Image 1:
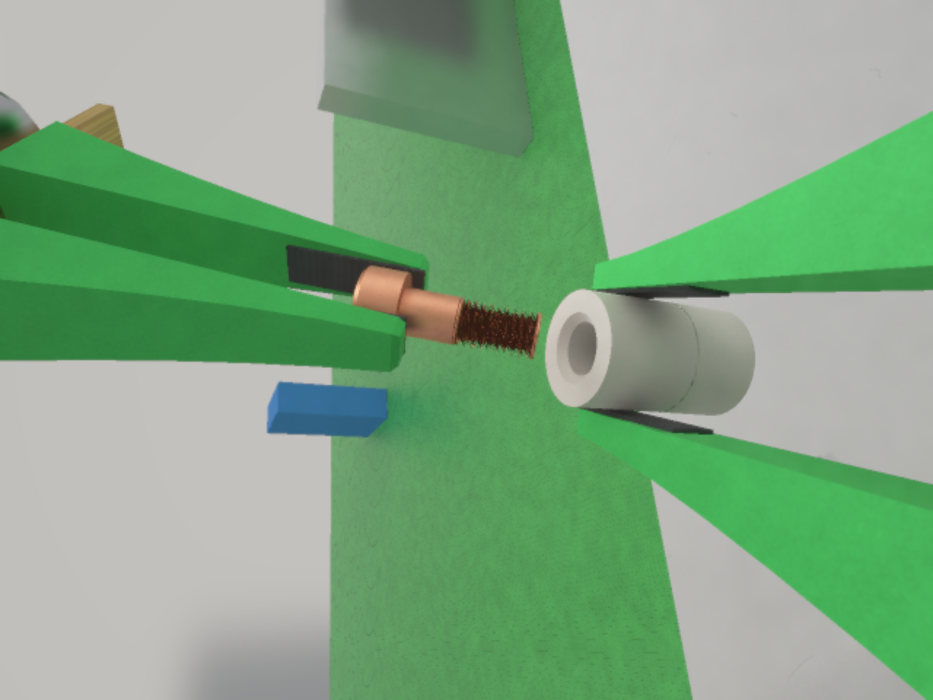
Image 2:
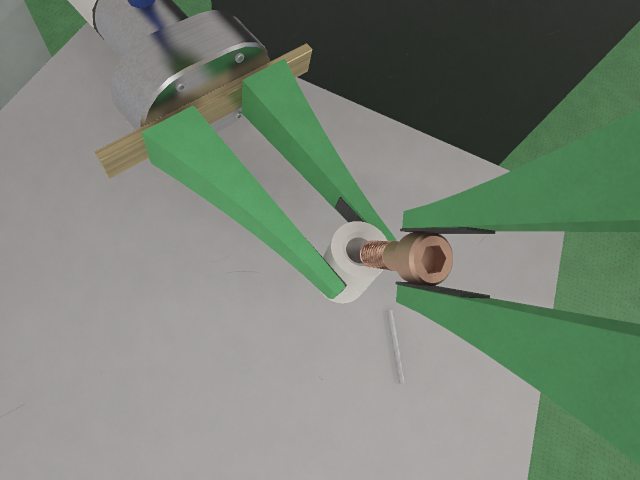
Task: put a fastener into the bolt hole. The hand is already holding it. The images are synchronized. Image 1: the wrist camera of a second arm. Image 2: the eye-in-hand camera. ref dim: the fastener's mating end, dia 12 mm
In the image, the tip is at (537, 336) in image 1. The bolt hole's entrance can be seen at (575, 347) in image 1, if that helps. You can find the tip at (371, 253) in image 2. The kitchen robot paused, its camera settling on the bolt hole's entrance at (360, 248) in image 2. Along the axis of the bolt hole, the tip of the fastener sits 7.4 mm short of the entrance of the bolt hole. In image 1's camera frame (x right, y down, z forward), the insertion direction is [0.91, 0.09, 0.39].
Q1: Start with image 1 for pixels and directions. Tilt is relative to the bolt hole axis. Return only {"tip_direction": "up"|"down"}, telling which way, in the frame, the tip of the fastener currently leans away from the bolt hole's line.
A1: {"tip_direction": "down"}

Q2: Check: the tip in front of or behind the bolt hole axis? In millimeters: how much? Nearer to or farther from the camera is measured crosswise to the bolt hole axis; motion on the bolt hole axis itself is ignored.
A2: behind, 5.7 mm

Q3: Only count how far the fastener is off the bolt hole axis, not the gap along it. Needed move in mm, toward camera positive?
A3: 5.7 mm

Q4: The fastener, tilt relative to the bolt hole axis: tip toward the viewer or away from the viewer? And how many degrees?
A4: toward, 27°

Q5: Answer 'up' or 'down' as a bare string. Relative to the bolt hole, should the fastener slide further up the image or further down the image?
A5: down
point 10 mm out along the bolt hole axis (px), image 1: (538, 344)
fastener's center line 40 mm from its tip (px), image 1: (374, 305)
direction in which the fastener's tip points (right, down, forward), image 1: [0.98, 0.19, -0.06]
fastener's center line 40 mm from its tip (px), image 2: (427, 258)
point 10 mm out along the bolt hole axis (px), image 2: (366, 239)
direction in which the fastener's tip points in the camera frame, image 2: [-0.39, -0.01, 0.92]
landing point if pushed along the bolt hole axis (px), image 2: (366, 260)
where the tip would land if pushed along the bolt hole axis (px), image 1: (563, 339)

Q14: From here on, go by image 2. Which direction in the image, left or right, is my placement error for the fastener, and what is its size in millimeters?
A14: Right, 2.5 mm
